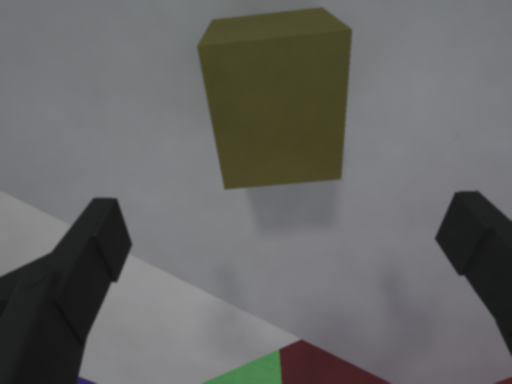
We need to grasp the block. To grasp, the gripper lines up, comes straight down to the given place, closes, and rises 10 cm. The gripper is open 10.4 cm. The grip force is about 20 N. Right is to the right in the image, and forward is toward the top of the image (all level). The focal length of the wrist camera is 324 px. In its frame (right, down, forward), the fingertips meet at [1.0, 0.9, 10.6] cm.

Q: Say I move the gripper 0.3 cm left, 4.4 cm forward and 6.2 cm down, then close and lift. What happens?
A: It's held firmly, and lifts cleanly.
